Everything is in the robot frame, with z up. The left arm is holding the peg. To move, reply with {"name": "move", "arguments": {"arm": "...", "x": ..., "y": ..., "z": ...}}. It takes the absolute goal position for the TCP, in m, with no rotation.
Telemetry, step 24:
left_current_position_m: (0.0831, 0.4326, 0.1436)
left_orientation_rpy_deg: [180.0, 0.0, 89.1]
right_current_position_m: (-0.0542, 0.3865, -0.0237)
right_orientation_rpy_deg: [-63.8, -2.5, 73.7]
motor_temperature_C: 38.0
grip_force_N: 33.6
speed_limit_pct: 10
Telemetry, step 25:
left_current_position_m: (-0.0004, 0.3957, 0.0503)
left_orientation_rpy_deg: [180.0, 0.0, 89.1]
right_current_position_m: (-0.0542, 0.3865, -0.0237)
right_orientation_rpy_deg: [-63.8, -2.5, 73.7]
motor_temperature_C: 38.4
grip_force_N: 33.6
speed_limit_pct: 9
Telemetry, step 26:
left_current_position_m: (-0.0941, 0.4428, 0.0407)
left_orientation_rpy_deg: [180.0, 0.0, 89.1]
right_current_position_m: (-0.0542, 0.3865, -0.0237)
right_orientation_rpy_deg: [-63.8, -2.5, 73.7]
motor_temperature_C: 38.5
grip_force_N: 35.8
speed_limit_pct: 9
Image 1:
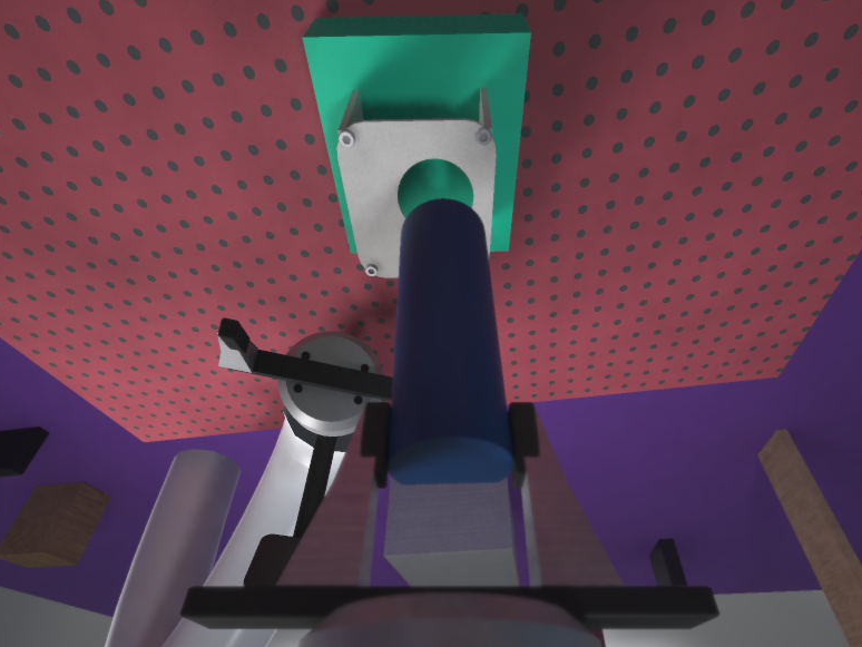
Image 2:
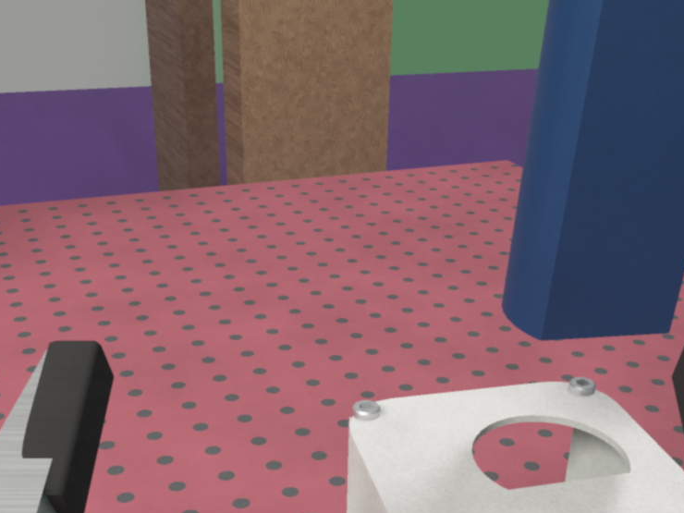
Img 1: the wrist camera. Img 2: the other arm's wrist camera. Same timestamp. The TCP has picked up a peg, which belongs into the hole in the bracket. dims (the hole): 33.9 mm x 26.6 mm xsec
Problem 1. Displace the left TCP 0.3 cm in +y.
{"name": "move", "arguments": {"arm": "left", "x": -0.0941, "y": 0.4458, "z": 0.0407}}
